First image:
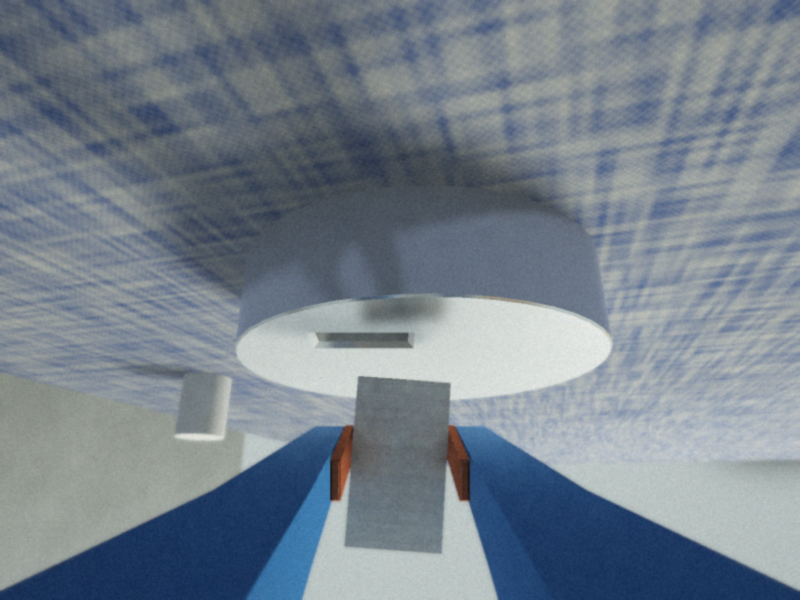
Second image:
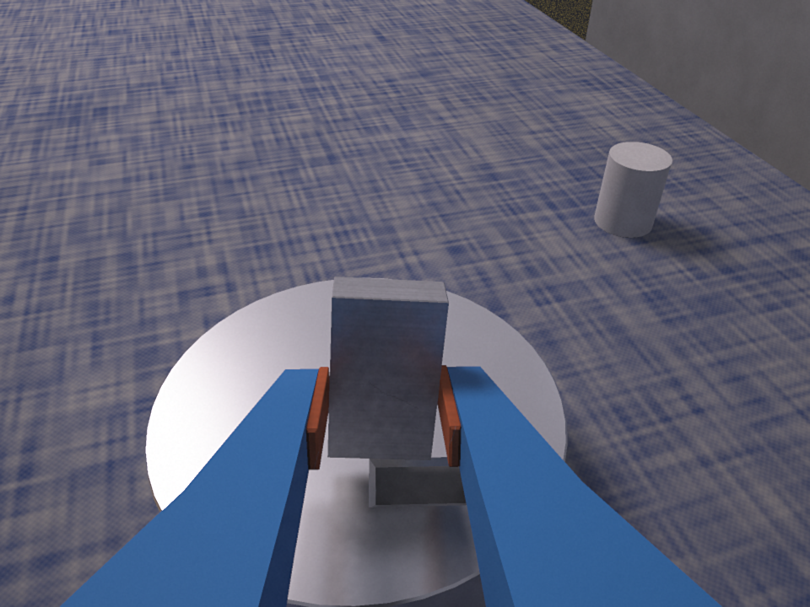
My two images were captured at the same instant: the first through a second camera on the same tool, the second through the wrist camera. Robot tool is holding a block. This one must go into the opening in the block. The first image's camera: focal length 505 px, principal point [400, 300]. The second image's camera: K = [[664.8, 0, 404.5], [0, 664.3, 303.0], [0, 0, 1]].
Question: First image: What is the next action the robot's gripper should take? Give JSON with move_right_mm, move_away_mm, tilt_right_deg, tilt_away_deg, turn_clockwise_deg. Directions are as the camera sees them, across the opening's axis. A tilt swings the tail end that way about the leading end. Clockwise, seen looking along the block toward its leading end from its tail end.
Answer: {"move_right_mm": -10.5, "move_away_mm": -2.9, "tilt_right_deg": 3, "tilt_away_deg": -14, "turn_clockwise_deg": 0}
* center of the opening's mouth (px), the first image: [362, 340]
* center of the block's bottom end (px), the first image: [404, 379]
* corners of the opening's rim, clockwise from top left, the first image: [312, 334], [408, 334], [408, 346], [318, 346]
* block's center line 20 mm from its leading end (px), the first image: [398, 463]
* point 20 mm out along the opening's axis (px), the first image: [359, 423]
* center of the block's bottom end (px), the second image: [379, 445]
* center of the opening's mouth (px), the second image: [426, 480]
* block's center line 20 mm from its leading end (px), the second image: [384, 368]
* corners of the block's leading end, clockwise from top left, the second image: [329, 431], [427, 434], [430, 461], [327, 458]
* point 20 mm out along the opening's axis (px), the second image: [429, 423]
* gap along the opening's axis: 0.87 cm
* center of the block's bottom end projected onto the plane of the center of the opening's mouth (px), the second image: [379, 469]
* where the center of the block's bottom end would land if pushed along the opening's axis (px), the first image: [404, 344]
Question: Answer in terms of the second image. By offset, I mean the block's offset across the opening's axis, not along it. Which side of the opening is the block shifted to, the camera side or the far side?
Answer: The far side, 2.8 mm.
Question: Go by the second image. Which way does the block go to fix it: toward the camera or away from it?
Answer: Toward the camera, 2.8 mm.
